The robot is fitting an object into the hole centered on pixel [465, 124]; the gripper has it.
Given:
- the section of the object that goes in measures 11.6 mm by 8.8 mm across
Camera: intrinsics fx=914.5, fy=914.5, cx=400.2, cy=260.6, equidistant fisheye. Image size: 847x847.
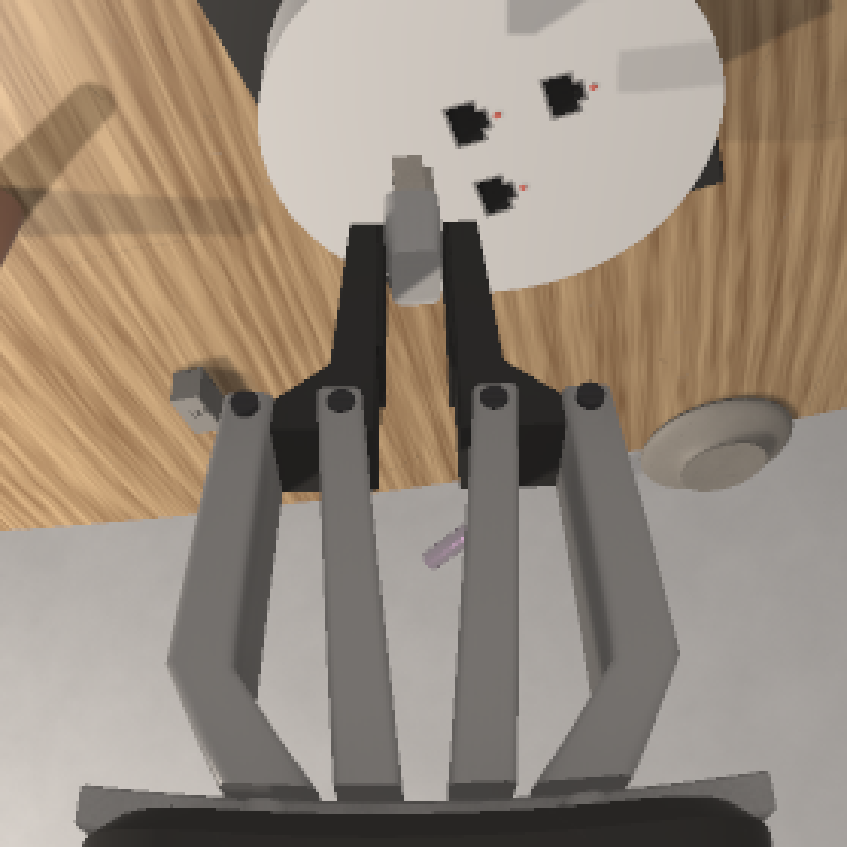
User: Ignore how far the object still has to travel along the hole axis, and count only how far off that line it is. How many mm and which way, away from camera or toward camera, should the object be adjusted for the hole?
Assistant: 11.1 mm away from the camera.

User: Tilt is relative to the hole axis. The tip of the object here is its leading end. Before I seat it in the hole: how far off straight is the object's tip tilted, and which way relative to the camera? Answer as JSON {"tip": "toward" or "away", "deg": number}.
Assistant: {"tip": "away", "deg": 3}

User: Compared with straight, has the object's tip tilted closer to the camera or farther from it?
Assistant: Farther from the camera.

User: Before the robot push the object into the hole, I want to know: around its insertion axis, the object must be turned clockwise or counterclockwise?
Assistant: Counterclockwise

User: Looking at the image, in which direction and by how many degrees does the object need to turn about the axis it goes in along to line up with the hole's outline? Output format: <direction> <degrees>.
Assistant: counterclockwise 19

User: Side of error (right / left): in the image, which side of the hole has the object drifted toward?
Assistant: Left

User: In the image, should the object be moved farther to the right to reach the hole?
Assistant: Yes
